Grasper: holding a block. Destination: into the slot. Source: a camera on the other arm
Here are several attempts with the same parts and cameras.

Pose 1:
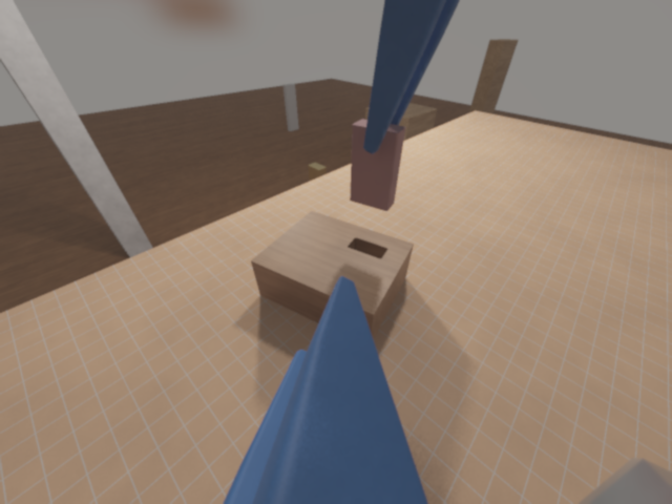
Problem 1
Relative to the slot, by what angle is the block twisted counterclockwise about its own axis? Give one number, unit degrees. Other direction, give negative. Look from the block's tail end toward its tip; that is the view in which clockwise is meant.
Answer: 0

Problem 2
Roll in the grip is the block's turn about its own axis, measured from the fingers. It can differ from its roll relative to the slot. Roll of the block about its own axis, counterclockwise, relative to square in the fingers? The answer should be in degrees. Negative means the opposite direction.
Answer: 0

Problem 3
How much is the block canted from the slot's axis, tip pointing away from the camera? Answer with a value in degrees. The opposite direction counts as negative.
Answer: 0

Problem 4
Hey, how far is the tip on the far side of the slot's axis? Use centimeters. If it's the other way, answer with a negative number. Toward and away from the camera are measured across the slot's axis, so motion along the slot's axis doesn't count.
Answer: 0.00

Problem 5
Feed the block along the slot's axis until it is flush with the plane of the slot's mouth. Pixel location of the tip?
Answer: (367, 247)

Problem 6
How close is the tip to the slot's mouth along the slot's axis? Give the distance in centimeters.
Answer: 4.11 cm

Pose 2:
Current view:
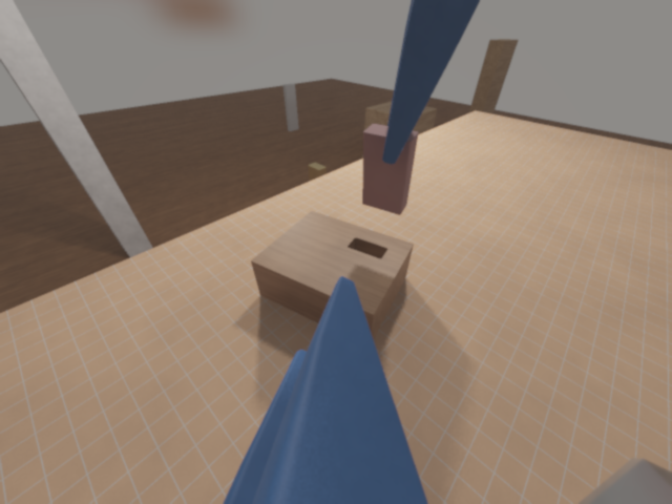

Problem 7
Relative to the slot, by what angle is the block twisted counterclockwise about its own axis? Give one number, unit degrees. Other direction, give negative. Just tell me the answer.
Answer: 0

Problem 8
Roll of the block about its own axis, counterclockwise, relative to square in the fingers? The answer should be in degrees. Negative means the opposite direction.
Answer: -19

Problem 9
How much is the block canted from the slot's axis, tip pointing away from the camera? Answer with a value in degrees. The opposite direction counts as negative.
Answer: 6

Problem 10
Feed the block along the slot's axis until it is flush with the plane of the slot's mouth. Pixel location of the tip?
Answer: (378, 248)

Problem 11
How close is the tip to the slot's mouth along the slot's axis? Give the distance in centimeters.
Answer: 4.00 cm

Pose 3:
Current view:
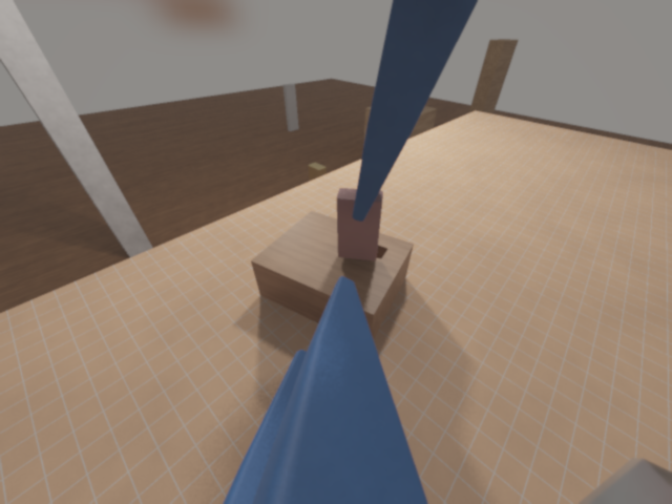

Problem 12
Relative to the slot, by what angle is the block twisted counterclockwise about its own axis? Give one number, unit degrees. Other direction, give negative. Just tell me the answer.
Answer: 20

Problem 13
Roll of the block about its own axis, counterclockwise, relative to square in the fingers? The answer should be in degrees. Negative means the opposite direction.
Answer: 1

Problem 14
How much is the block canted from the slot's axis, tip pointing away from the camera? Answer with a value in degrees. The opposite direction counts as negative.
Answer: 2

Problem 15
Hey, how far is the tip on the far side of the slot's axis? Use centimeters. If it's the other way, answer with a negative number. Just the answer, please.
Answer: -1.18

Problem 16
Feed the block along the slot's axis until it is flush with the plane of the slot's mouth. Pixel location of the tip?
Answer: (357, 256)

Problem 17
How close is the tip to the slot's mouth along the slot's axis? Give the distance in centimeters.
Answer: 0.39 cm

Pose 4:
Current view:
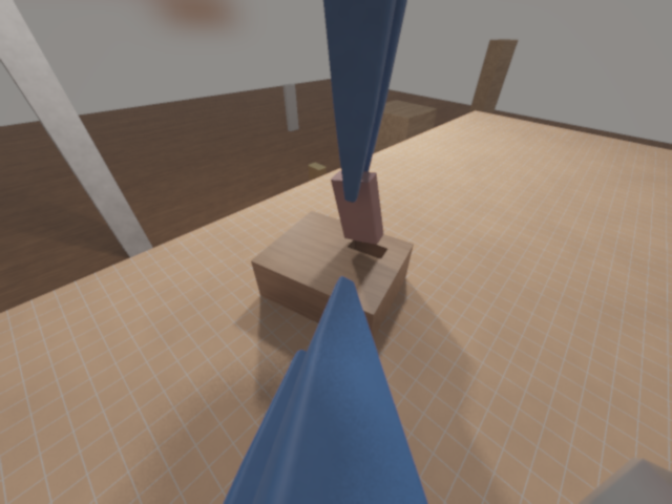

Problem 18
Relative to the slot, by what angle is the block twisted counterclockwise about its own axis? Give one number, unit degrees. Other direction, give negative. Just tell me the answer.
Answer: 1

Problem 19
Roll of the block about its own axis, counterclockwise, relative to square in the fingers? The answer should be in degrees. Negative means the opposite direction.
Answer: -9

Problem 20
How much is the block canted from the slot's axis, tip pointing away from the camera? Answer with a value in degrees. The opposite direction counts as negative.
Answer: 1

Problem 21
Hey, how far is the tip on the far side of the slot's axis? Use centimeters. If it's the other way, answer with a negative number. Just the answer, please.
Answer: 0.08

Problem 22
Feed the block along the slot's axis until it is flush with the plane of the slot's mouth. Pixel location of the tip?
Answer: (363, 246)

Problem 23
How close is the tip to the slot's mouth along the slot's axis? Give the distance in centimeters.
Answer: 1.06 cm

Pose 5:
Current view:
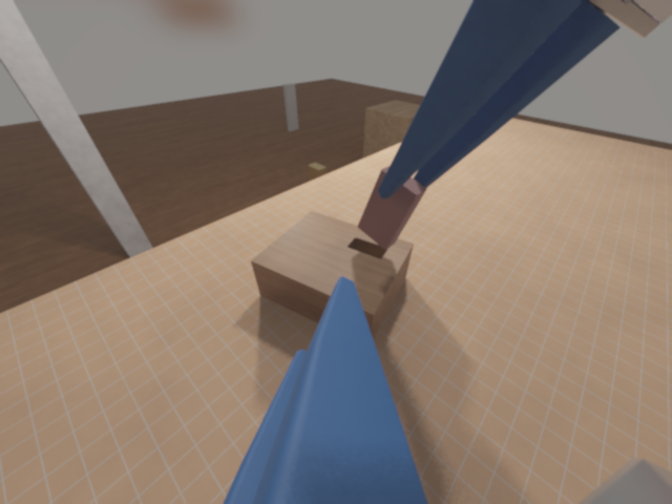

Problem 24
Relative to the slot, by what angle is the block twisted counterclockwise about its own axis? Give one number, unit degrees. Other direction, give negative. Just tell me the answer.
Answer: -12

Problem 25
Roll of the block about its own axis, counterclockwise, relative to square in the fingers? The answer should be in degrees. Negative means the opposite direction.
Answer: 21

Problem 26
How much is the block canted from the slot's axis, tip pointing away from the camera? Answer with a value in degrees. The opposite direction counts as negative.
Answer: 5

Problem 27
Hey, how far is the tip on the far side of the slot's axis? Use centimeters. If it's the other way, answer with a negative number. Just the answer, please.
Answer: -0.23

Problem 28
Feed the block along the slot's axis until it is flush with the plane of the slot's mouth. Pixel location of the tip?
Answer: (374, 250)

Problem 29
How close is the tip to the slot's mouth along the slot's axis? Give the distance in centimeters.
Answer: 1.51 cm

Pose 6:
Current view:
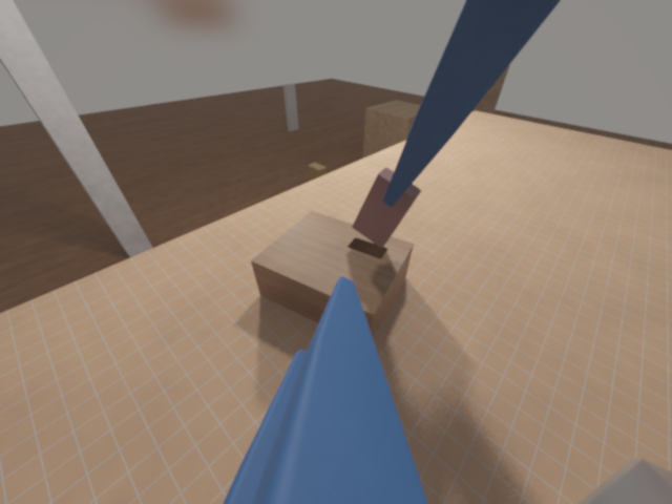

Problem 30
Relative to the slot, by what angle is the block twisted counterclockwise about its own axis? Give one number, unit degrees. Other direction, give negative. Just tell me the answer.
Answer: -2

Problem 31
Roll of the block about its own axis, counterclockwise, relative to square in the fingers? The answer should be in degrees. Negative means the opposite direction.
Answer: -7

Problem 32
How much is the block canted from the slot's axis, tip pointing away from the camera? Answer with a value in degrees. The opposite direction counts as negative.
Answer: 7

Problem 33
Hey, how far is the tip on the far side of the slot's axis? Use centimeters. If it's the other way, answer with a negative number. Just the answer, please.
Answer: 0.30

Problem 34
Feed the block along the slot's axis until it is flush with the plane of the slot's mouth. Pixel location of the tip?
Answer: (369, 245)

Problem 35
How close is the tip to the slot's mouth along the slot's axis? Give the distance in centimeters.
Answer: 1.19 cm

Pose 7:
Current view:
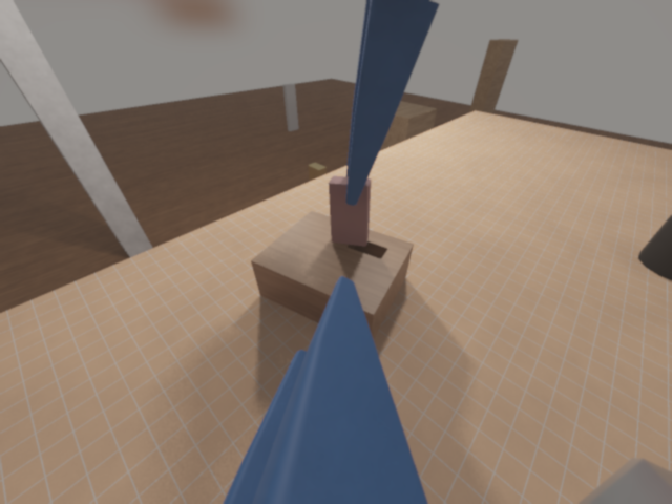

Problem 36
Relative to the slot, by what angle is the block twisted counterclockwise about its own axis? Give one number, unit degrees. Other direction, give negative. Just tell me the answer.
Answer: 16

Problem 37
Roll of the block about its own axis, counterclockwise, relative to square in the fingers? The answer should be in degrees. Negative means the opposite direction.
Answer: -13

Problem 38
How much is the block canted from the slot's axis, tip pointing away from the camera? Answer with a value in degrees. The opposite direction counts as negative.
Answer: -4

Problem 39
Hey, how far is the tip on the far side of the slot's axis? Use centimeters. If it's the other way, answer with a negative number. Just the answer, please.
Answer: 0.75

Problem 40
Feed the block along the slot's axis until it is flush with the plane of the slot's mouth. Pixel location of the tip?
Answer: (350, 240)

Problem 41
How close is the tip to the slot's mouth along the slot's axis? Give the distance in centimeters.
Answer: 0.11 cm

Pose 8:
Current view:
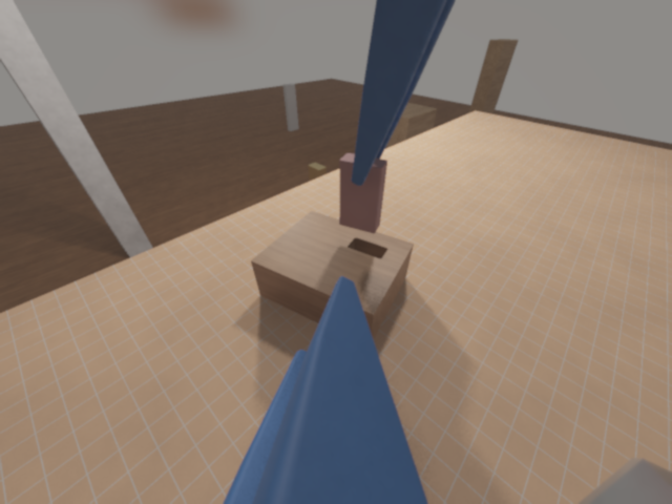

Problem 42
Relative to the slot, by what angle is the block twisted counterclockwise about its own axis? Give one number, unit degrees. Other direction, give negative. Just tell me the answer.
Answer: 6

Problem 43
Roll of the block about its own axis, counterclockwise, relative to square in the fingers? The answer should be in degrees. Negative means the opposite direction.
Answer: 0

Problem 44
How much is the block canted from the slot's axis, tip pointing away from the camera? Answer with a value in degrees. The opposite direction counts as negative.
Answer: 0

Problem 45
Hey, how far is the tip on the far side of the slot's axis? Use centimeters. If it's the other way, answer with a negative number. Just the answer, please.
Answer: 0.36

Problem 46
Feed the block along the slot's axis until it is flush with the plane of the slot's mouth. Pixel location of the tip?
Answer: (358, 244)

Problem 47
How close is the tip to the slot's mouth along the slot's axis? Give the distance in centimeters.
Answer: 1.90 cm
